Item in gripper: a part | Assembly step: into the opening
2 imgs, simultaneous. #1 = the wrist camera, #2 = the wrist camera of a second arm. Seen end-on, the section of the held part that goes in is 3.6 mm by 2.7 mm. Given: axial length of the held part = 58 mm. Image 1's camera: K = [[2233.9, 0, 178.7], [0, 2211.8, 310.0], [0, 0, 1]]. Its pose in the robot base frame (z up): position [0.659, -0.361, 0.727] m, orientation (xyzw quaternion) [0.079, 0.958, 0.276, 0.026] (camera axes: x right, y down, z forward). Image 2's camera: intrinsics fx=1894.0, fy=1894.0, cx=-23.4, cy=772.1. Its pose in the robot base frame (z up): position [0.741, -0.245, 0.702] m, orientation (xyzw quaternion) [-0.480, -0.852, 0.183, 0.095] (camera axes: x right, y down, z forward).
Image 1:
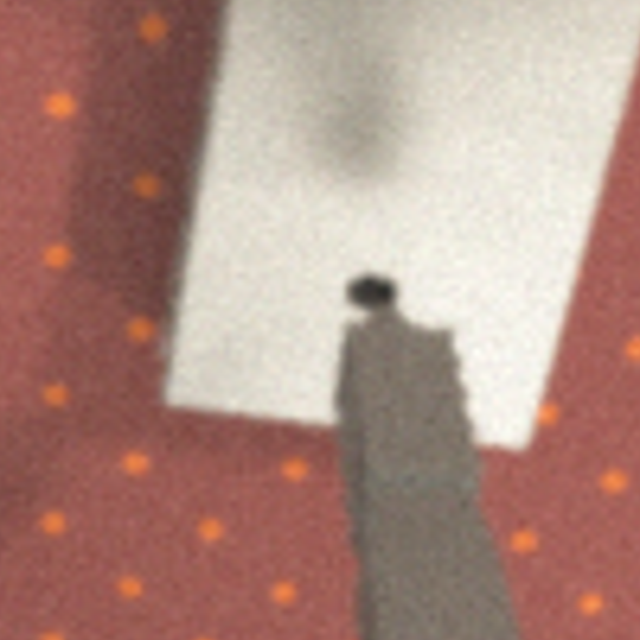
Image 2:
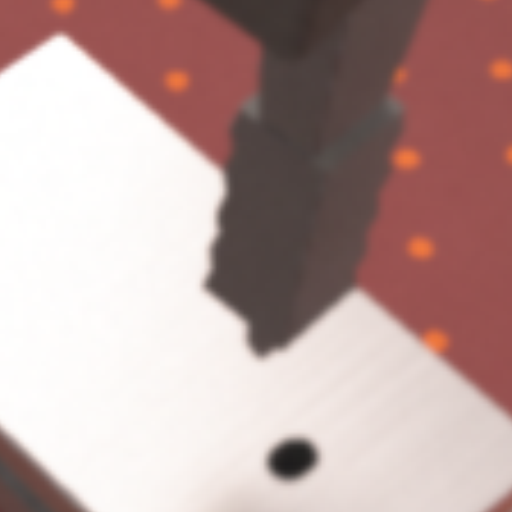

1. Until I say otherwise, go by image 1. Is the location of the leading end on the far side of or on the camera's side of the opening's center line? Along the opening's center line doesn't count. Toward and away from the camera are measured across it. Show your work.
Image 1: leading end at (384, 311), opening at (372, 293)
Image 2: leading end at (262, 351), opening at (292, 458)
Let g be the gap along the axis, d the offset away from image 1's camera, and s the offset to the right in image 1
s ≈ 0.7 mm
In image 1 it looks 1.5 mm out along the axis: 0.53 g + 0.85 d = 1.5
In image 2 it looks 7.0 mm out along the axis: 0.56 g - 0.23 d + 0.79 s = 7.0
Solving: g = 9.7 mm, d = -4.3 mm
Final answer: Camera's side
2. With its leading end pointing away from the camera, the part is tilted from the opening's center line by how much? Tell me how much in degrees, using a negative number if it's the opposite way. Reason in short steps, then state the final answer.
If it were straight, the part would be seen about 33° from end-on
It's seen about 34° from end-on
Its rear end leans 34 - 33 = 1° away from the camera, so its leading end points towards the camera
Final answer: -1
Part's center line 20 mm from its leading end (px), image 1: (410, 476)
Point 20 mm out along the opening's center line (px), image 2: (334, 292)
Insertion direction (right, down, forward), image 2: [0.01, 0.40, 0.92]
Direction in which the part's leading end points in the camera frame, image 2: [-0.01, 0.40, 0.92]
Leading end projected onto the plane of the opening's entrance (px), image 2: (247, 427)
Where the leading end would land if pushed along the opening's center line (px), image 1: (375, 245)
